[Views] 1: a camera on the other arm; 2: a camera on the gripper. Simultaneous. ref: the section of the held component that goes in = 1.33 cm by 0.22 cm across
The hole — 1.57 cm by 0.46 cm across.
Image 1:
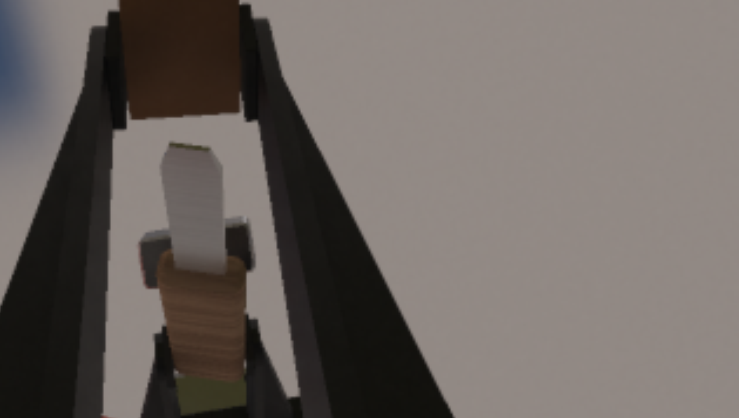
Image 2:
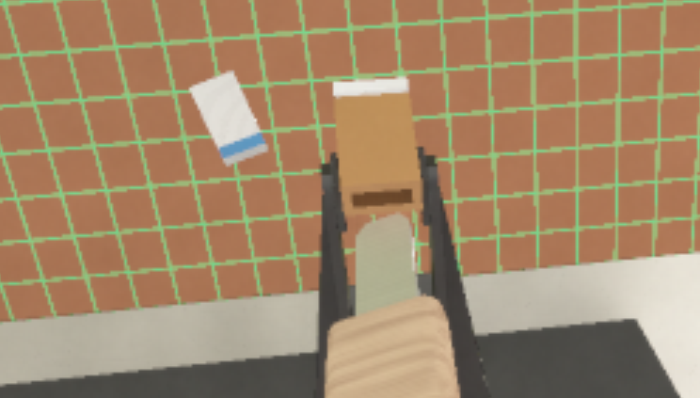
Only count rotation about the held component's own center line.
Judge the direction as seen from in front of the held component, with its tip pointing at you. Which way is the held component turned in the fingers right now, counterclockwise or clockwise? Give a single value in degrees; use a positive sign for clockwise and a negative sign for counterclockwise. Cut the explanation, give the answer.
17.1
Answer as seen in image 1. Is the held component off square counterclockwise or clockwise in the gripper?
clockwise
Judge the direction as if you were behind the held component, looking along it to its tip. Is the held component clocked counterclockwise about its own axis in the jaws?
yes
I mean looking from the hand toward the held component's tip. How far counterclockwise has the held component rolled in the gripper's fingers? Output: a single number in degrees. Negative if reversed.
17.1
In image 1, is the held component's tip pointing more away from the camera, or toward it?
toward
